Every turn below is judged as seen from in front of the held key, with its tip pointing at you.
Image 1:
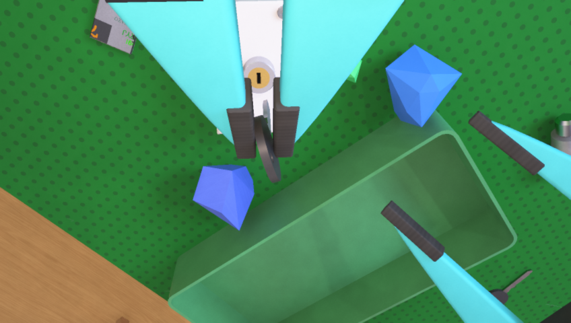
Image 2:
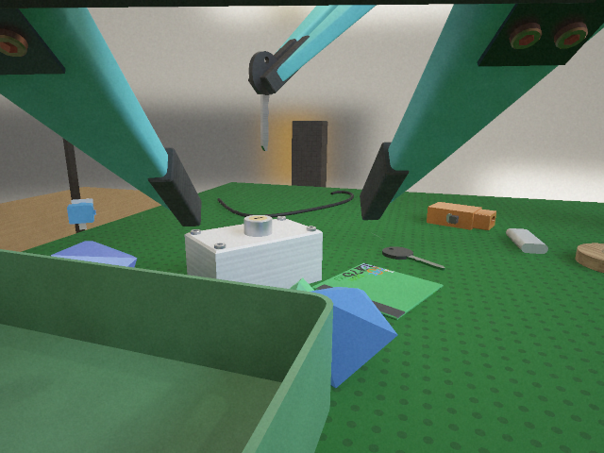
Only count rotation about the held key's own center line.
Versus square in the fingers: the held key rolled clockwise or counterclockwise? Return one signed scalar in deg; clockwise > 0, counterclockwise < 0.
+16

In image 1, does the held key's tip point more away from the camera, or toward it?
Away
